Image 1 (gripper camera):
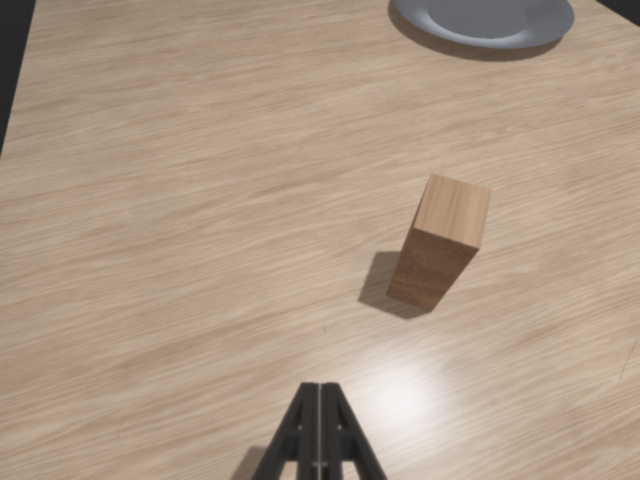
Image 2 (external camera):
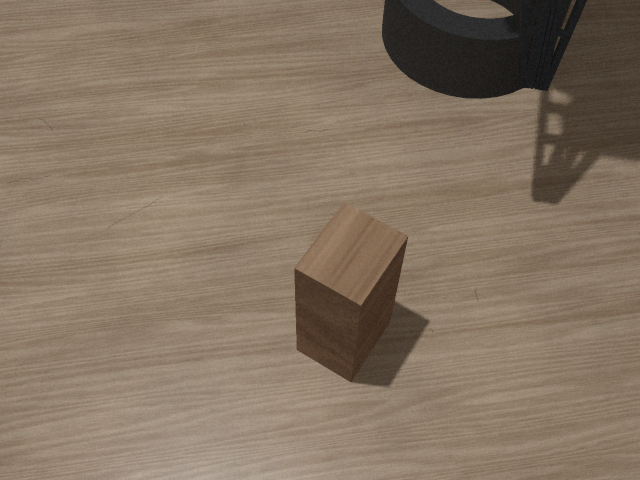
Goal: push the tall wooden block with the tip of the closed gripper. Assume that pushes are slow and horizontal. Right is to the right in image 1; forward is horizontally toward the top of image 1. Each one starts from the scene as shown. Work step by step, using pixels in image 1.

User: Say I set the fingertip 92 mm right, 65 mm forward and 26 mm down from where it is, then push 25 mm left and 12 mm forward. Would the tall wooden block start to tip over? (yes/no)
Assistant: Center of mass: (431, 250)
Path: (509, 255) to (453, 234)
The push is 73 mm up, and the edge of the base is 18 mm past the center of mass.
Tipping takes table friction over about 0.2, and most tables have more.
Answer: yes

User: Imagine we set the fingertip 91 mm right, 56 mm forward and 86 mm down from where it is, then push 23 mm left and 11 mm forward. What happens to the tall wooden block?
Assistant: Center of mass: (431, 250)
Path: (467, 315) to (427, 299)
Looking along the push, its line passes 17 mm left of the center of mass.
Pushing on the left turns it clockwise.
Answer: It slides, and turns clockwise by about 20° (seen from above).

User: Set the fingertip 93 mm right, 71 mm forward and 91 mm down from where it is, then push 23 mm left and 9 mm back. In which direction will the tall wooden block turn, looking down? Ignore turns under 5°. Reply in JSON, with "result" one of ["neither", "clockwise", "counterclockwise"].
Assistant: Center of mass: (431, 250)
Path: (462, 295) to (429, 308)
Looking along the push, its line passes 24 mm left of the center of mass.
Pushing on the left turns it clockwise.
Answer: {"result": "clockwise"}
